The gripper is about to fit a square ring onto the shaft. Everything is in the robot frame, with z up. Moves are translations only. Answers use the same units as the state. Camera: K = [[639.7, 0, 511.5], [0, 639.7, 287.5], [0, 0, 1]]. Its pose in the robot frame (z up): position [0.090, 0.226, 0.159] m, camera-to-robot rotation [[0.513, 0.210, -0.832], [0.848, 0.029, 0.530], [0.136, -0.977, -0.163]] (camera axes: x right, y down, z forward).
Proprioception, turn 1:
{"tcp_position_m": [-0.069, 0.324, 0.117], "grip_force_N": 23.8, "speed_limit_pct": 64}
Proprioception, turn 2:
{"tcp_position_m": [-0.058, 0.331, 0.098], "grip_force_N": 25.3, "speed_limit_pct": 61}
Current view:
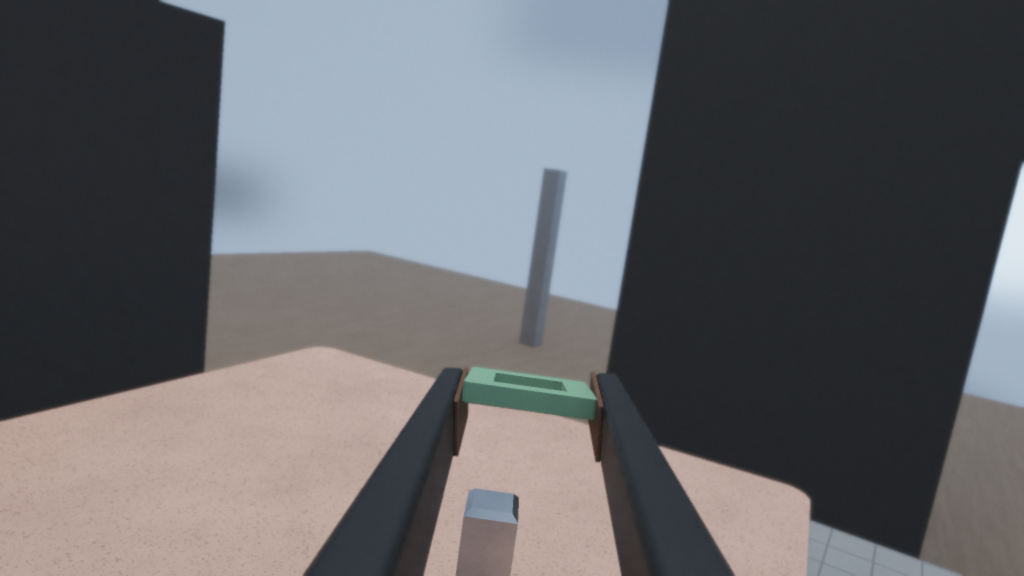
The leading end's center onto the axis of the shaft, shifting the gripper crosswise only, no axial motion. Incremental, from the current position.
[-0.006, -0.003, 0.000]
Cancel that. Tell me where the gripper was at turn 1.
[-0.069, 0.324, 0.117]
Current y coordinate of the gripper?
0.331
